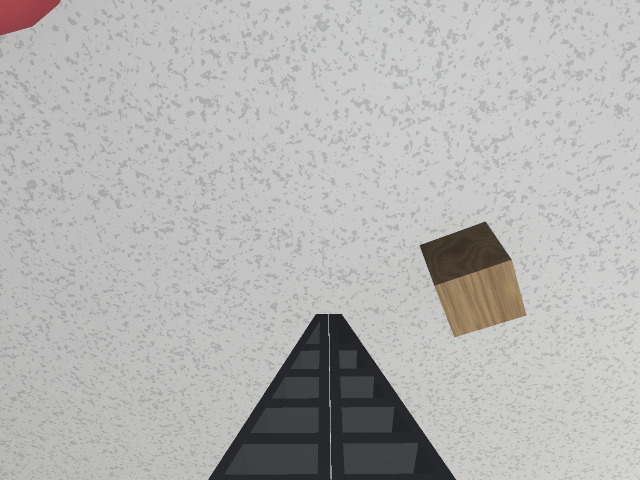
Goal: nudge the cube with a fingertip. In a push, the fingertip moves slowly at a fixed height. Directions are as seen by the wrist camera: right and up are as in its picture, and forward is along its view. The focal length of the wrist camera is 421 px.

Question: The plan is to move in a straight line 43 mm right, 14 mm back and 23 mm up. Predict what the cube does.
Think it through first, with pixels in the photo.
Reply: The push goes from (328, 329) to (456, 269).
In the photo, it goes mostly right.
The center of mass is at (470, 278).
The push's line passes above the center of mass.
Pushing right, above the center of mass, turns it clockwise.
Answer: It slides, and turns clockwise by about 25° (seen from above).

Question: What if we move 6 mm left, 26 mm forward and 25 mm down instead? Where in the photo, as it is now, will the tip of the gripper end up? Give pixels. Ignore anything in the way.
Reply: (314, 375)

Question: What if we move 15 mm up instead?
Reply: (328, 289)
